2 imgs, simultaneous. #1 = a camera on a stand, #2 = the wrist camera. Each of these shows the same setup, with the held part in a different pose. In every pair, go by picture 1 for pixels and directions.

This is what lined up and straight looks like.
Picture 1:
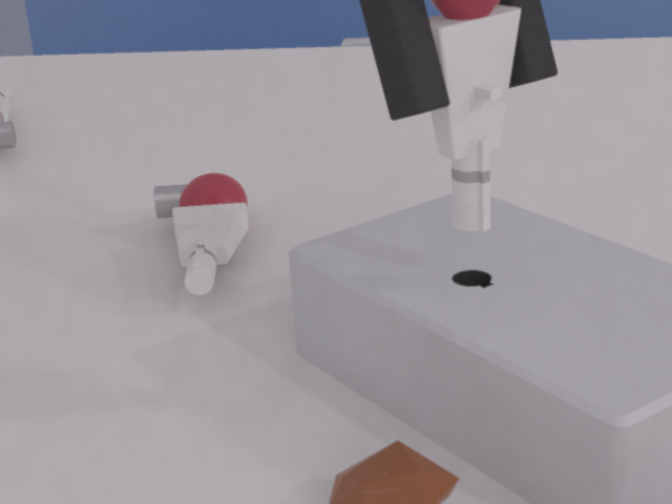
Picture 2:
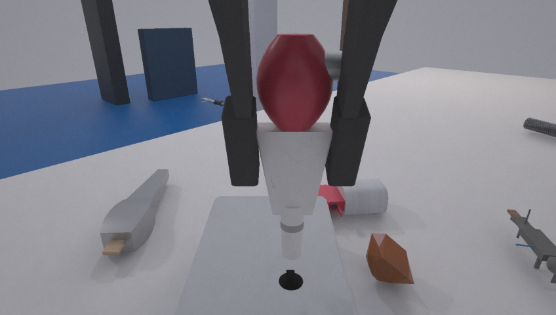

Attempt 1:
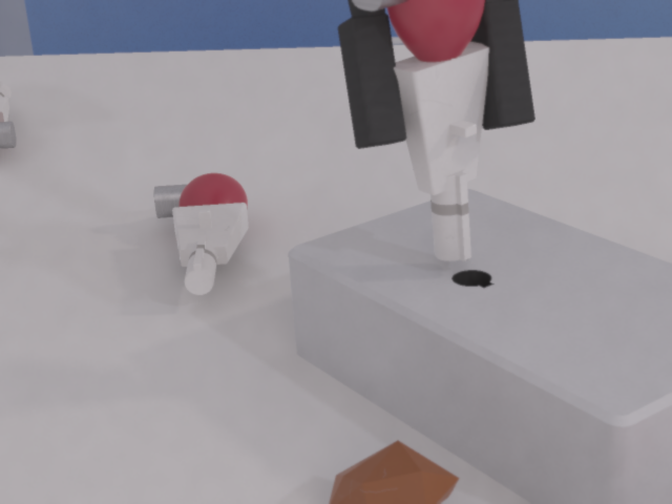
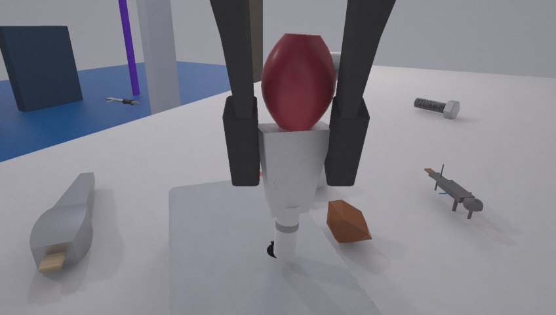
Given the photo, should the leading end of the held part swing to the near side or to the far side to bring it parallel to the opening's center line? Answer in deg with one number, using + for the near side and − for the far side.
2
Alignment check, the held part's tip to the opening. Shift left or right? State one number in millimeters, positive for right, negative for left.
3.9
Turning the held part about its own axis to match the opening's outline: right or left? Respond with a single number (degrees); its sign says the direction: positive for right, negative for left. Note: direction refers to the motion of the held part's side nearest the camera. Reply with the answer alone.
-2
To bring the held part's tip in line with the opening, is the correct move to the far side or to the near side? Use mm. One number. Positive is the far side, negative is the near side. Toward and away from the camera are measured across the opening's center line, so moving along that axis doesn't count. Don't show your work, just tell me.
-4.6
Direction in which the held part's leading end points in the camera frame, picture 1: [0.10, 0.90, 0.42]

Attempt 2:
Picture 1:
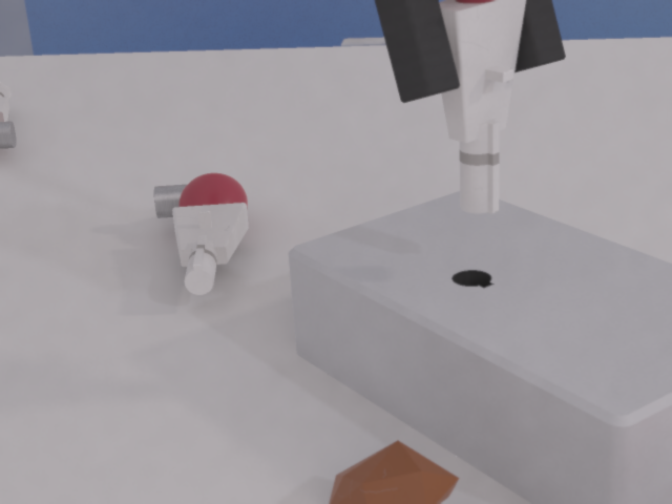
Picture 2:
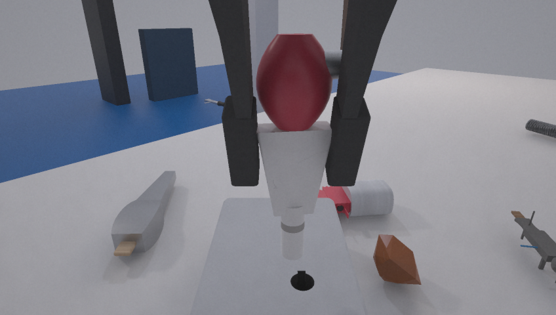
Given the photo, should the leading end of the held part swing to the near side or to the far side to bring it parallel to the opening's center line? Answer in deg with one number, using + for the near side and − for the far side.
0
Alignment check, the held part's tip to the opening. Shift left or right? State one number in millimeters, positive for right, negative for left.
-1.4
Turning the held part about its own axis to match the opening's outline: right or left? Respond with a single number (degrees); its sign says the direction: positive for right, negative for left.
-7
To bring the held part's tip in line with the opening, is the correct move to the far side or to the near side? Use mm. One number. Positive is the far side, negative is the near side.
-4.1
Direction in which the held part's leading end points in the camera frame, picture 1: [0.05, 0.92, 0.40]

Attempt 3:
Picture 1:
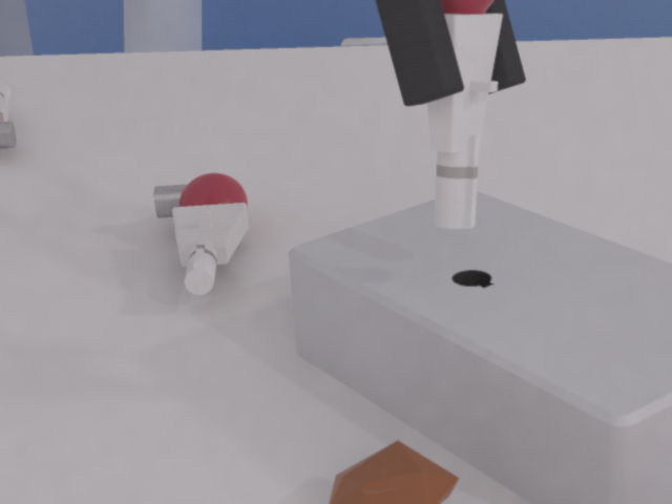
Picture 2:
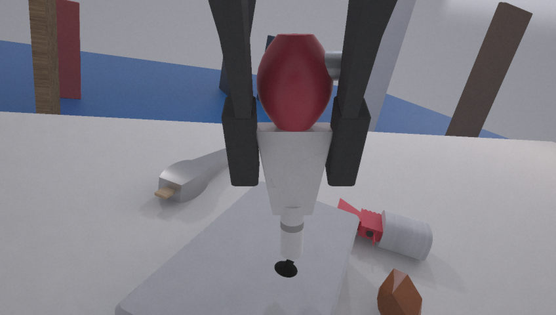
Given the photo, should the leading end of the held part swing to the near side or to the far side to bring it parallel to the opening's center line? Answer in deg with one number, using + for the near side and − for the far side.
-11
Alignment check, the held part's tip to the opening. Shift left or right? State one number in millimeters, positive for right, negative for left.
3.9
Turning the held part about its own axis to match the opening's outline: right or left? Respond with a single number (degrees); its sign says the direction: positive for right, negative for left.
-21
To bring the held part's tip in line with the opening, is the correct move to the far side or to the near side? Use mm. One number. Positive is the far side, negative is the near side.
-2.7
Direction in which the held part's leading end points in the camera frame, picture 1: [-0.03, 0.97, 0.23]

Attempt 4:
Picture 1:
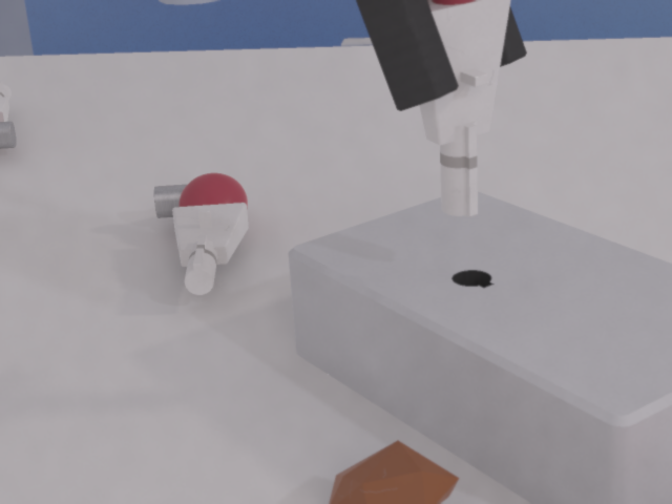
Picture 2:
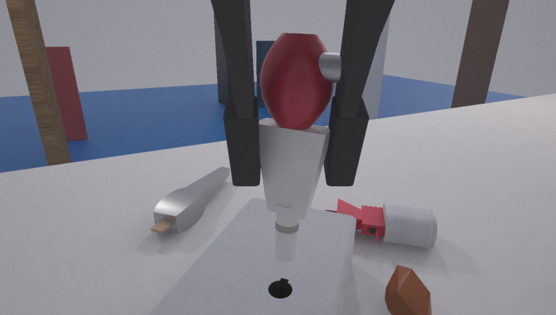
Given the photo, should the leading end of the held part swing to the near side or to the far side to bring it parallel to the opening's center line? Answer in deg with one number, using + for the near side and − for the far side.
2
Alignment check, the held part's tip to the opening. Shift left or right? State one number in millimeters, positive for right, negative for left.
2.2
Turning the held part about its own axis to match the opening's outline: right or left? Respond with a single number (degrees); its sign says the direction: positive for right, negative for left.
5
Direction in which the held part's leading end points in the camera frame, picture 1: [0.06, 0.90, 0.44]
